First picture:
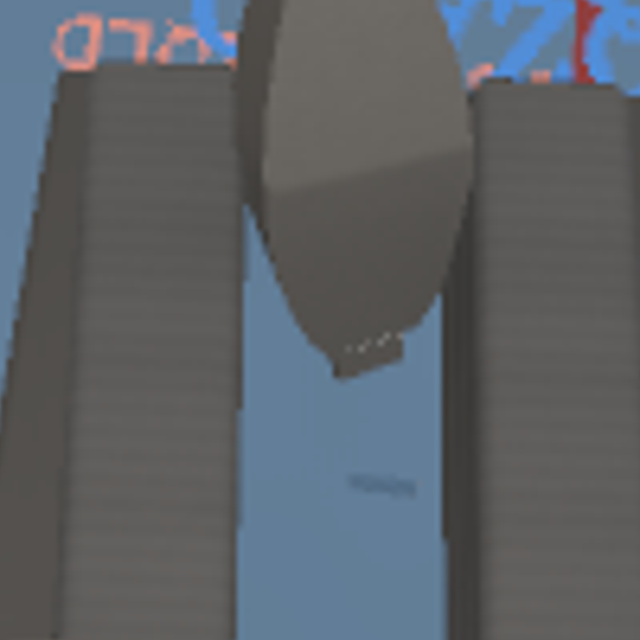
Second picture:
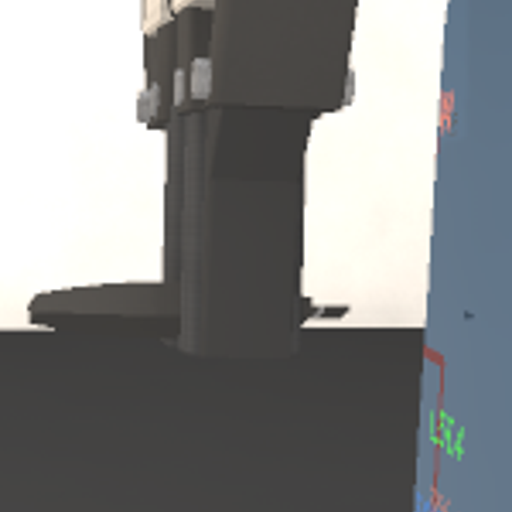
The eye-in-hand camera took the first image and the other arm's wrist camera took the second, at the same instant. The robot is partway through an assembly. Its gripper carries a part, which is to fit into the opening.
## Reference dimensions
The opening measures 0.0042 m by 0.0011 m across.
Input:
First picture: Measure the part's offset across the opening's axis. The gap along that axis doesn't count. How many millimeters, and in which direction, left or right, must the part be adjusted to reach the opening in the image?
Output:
3 mm, right
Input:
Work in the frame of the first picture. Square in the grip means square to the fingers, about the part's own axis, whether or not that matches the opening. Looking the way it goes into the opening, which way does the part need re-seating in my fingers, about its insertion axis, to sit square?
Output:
Clockwise
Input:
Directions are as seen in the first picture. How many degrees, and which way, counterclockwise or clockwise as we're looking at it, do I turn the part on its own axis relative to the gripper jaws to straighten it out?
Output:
20 degrees clockwise
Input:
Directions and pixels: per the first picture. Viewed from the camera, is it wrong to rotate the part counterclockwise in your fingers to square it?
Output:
Yes
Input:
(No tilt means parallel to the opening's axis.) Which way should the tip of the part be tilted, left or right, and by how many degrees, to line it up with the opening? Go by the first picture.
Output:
Left, 7 degrees
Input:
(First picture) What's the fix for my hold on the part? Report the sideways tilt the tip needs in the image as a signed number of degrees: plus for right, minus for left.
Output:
-7°
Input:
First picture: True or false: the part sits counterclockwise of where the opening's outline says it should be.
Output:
True.
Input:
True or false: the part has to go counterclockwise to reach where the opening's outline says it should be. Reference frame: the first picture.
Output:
False.
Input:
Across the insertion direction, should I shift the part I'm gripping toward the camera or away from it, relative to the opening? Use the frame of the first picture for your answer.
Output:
I should shift it away from the camera.
